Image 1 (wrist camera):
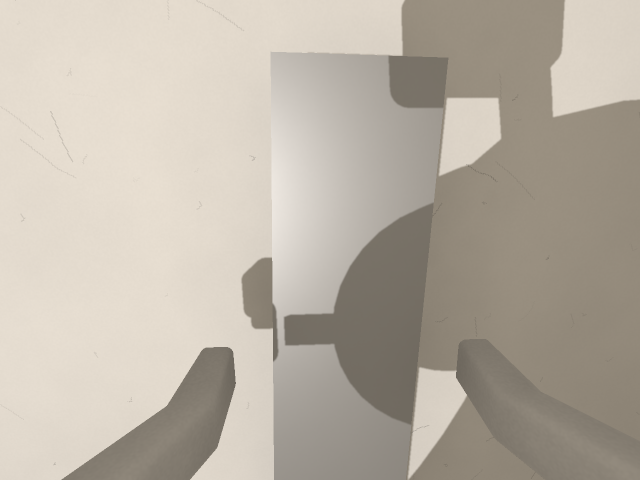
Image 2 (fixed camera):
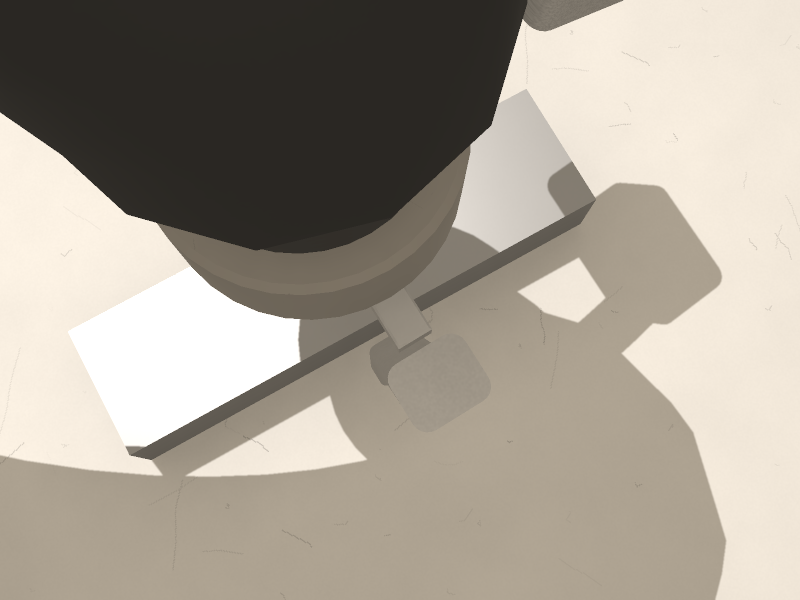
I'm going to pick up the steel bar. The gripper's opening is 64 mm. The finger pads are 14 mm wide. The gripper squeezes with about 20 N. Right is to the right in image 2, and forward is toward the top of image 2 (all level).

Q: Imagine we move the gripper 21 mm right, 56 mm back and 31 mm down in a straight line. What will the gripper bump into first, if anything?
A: The steel bar
